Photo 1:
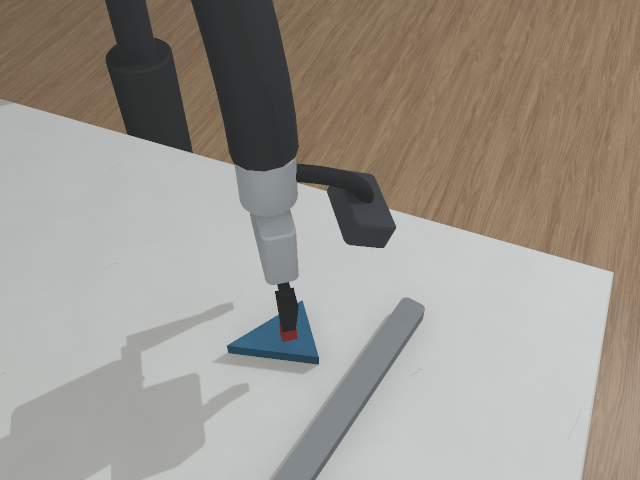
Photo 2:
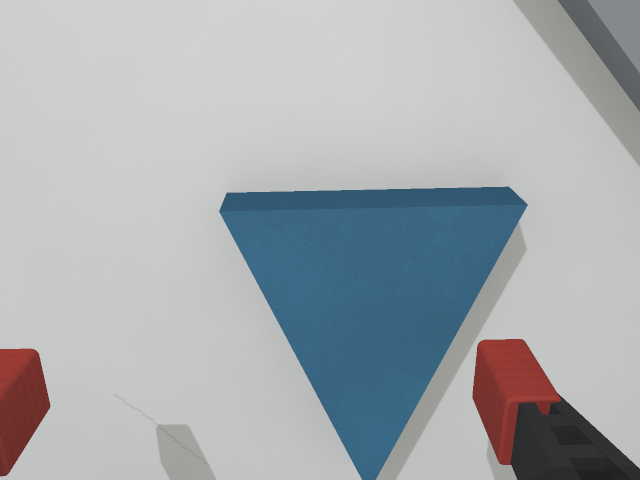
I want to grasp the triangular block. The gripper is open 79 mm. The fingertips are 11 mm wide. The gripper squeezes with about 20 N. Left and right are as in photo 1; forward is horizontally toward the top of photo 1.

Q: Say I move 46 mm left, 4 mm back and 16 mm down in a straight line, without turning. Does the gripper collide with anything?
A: No
